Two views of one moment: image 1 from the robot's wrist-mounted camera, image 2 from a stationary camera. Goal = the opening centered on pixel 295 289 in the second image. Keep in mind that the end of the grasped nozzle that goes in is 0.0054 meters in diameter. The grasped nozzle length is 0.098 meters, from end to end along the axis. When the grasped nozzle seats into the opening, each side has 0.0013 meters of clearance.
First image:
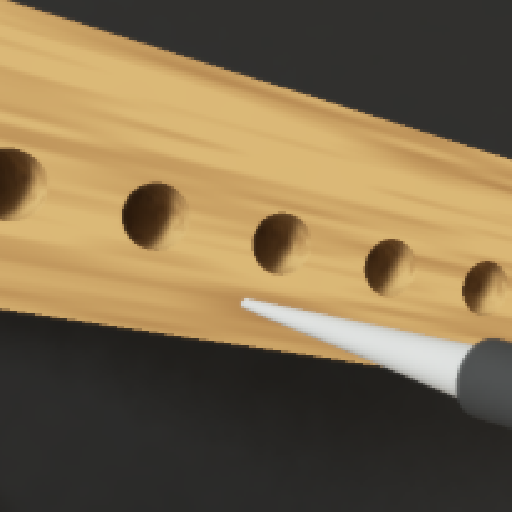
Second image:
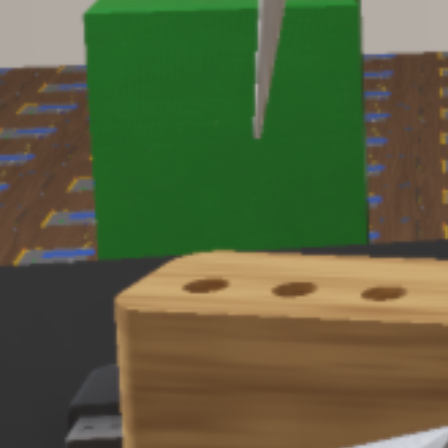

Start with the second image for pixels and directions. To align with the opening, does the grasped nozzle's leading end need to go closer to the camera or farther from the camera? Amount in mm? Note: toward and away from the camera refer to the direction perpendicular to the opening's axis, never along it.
farther, 4.9 mm
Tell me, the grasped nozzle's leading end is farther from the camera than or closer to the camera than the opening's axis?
closer
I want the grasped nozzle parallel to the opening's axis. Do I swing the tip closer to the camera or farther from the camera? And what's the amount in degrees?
closer, 5 degrees
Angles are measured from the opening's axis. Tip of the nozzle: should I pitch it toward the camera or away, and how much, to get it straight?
Toward, 5°
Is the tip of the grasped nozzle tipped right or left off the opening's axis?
left
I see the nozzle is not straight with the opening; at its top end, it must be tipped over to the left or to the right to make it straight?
It must be tipped to the left.
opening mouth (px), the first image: [156, 216]
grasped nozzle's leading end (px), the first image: [245, 303]
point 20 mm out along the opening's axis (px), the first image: [241, 236]
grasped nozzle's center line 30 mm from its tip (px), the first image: [453, 367]
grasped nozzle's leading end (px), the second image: [256, 137]
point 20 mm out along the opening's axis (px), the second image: [290, 178]
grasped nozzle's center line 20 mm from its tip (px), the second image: [269, 23]
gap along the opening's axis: 28.7 mm
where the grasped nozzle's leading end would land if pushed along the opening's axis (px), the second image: [264, 301]
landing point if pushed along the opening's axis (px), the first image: [122, 267]
